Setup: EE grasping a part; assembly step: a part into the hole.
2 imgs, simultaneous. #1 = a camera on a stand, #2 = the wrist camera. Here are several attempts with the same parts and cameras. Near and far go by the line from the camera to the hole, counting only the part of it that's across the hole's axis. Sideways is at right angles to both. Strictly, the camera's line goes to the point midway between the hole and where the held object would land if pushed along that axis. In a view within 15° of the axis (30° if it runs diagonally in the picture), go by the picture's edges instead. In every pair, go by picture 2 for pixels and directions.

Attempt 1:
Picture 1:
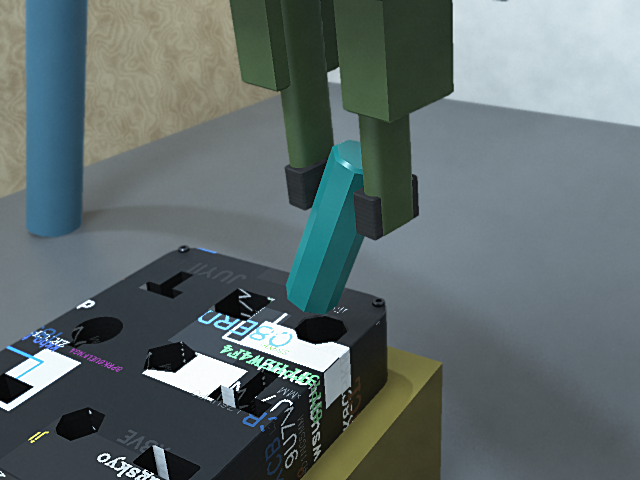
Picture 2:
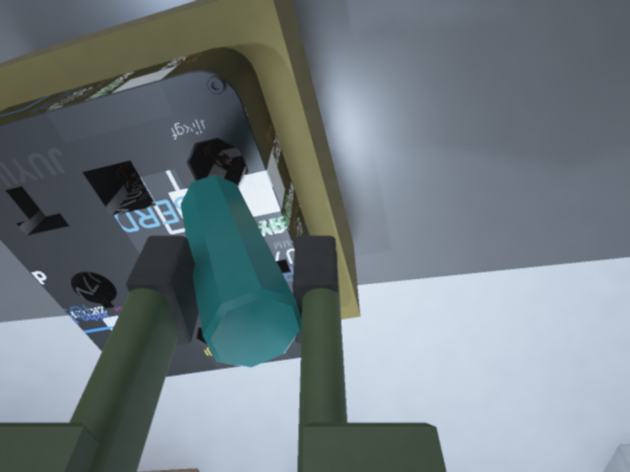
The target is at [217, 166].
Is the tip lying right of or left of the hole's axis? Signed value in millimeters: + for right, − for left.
+3.3

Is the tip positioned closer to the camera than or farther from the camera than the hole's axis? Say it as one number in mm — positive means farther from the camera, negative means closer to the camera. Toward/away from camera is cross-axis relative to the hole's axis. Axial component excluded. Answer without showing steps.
+3.5

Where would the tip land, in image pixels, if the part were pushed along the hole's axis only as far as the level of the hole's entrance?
[223, 178]

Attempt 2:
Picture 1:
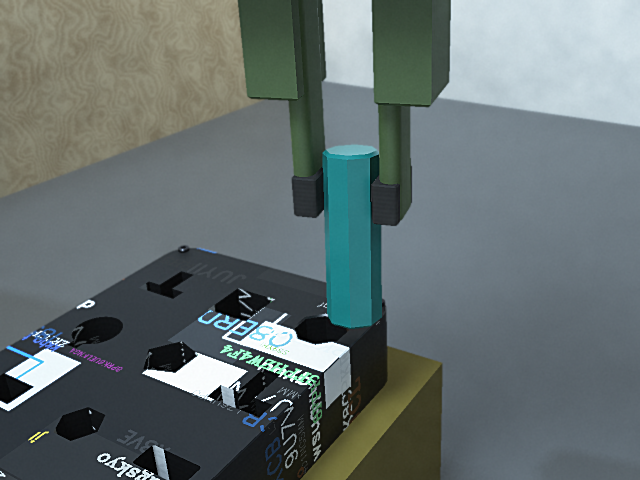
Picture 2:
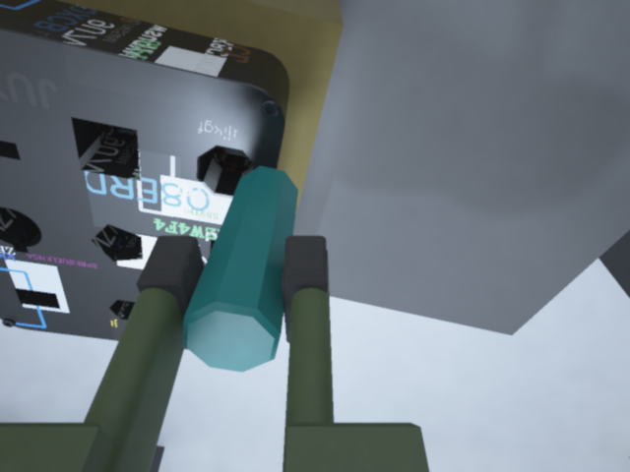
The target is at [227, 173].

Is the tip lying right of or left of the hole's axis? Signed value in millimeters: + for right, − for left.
+14.3

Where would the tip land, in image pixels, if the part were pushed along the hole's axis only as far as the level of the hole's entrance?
[270, 179]
